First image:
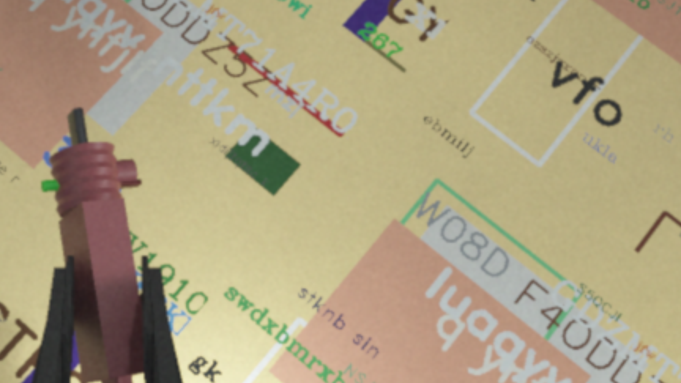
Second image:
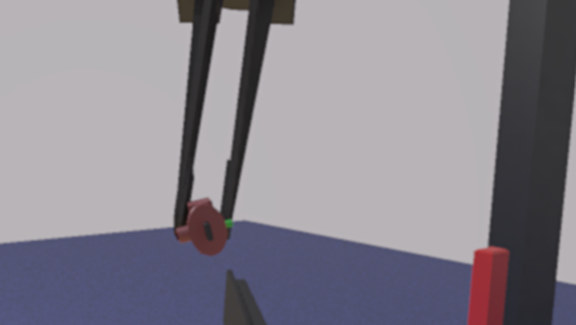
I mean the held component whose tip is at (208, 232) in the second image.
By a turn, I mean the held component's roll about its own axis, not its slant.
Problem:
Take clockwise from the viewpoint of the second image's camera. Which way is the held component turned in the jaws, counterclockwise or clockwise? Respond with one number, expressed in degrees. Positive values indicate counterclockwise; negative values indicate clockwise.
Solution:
18
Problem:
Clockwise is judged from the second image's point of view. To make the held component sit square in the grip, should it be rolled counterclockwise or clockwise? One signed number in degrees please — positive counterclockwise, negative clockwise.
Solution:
-18
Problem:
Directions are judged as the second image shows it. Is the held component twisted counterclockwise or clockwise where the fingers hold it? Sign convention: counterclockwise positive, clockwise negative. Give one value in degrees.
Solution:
18
